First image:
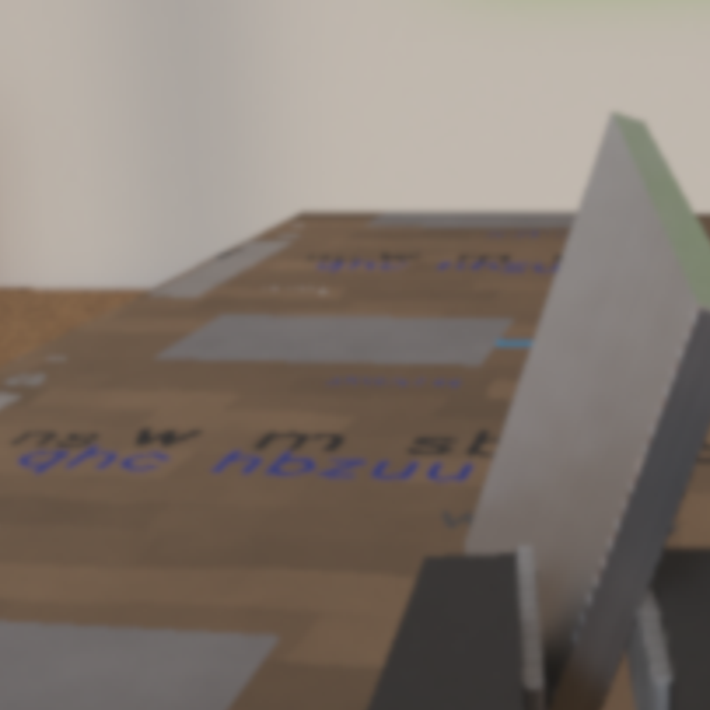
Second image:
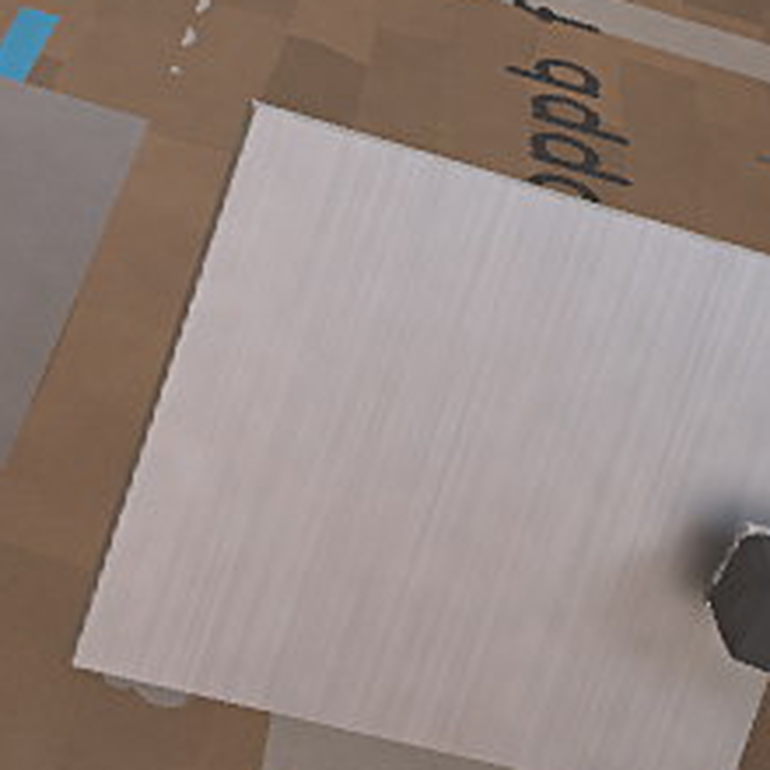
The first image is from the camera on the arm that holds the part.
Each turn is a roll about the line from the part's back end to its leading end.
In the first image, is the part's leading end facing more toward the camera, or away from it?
away
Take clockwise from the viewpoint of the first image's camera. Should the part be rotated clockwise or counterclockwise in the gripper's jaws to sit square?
counterclockwise
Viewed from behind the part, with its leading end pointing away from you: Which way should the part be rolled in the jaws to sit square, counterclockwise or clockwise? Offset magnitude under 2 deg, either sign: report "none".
counterclockwise
